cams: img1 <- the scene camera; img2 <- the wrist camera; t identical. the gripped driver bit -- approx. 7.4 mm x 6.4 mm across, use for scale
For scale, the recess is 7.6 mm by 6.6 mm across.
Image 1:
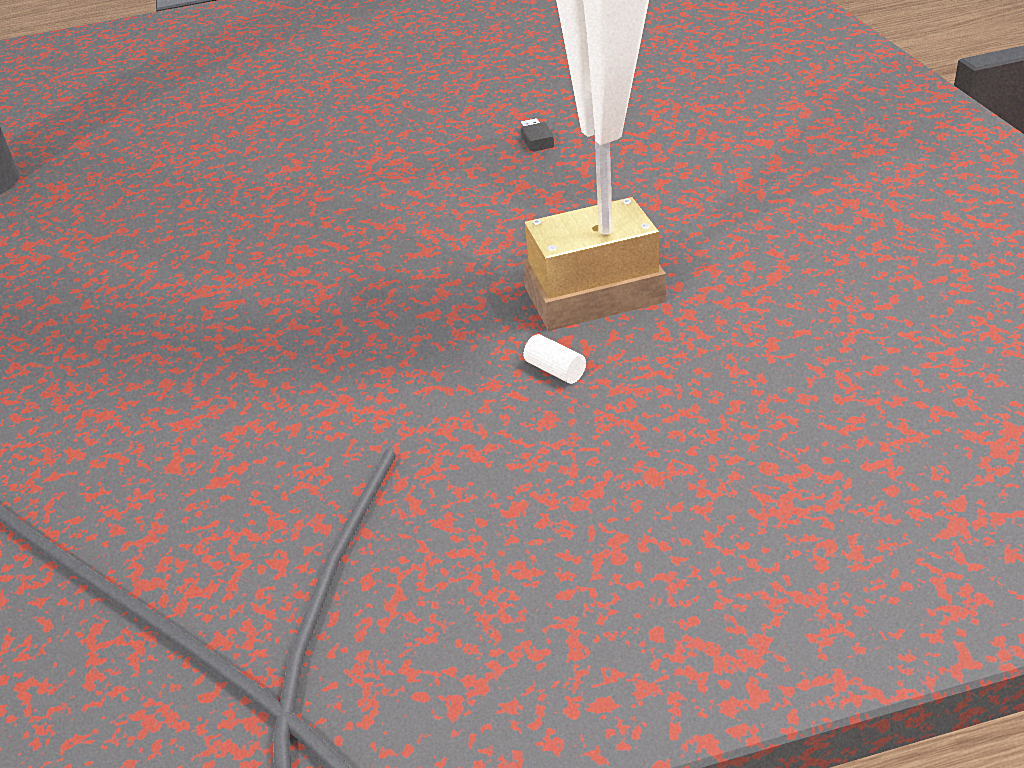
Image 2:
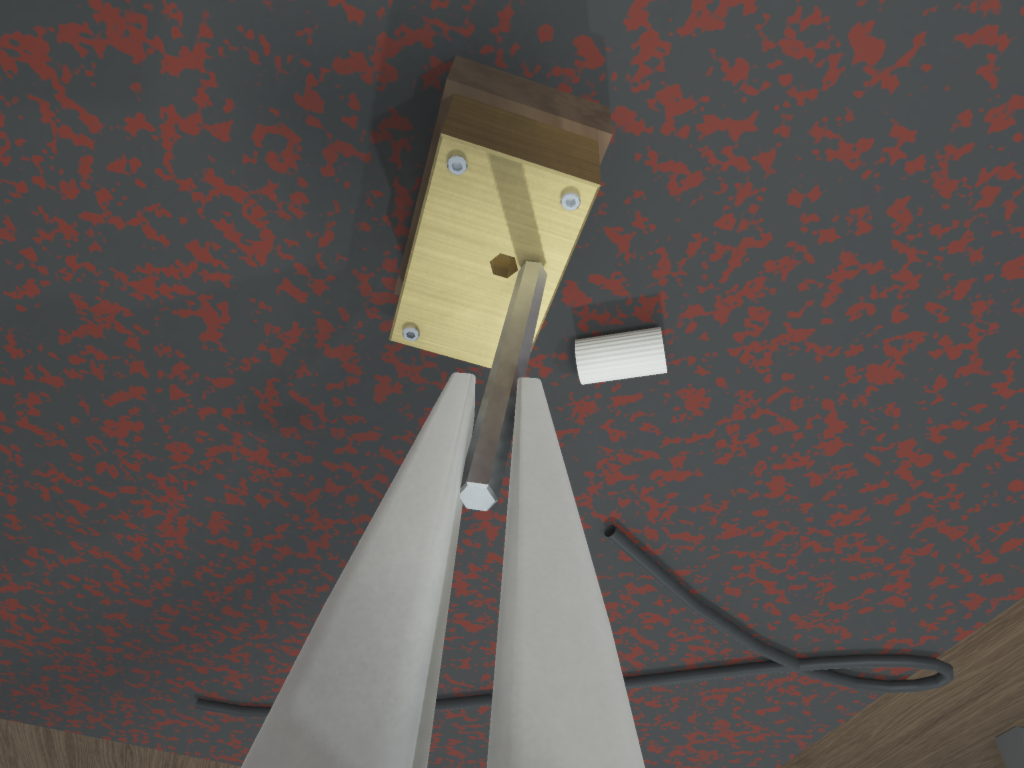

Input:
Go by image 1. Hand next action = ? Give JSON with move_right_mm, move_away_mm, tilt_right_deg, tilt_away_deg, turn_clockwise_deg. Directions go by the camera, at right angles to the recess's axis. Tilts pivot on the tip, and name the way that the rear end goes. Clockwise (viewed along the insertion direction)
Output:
{"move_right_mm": -3.7, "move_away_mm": 6.5, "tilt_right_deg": 0, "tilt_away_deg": -6, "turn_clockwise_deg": 15}
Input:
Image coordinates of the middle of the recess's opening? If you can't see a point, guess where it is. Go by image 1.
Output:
(598, 228)
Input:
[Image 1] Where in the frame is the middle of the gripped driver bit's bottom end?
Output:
(605, 232)
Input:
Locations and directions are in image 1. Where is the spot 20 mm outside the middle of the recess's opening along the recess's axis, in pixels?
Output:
(596, 195)
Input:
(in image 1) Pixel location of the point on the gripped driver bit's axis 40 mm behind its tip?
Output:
(603, 160)
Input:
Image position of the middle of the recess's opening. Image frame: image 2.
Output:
(503, 265)
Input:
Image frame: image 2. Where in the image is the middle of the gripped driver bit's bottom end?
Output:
(533, 272)
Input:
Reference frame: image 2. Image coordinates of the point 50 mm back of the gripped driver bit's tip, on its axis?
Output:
(503, 392)
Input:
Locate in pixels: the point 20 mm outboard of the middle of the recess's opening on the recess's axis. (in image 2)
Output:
(497, 311)
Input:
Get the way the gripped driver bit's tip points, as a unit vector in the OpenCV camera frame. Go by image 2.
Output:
[0.14, -0.60, 0.79]
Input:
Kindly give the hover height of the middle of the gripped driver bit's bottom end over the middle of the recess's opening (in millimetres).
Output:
1 mm
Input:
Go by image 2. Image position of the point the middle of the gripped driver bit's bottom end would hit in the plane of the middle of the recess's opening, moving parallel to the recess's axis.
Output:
(533, 269)
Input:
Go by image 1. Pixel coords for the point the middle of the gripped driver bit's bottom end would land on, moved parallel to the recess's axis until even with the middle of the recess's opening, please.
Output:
(605, 234)
